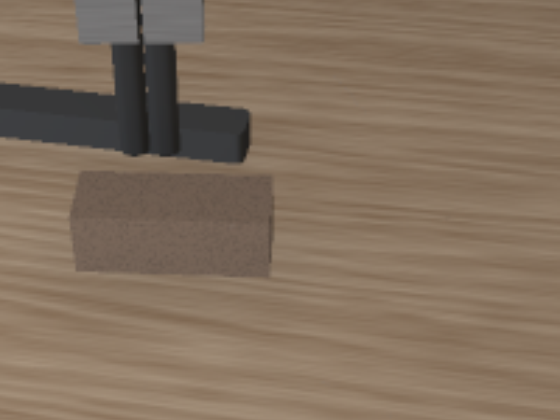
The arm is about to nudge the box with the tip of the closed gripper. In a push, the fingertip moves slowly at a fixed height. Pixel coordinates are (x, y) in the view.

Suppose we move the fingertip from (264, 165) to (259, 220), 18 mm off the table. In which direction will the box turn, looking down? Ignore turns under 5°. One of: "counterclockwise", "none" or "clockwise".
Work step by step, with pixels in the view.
In the view, it goes mostly down.
The center of mass is at (174, 223). Projected to the push's height, it's at (173, 214).
The push's line passes right of the center of mass.
Pushing down, right of the center of mass, turns it clockwise.
Answer: clockwise
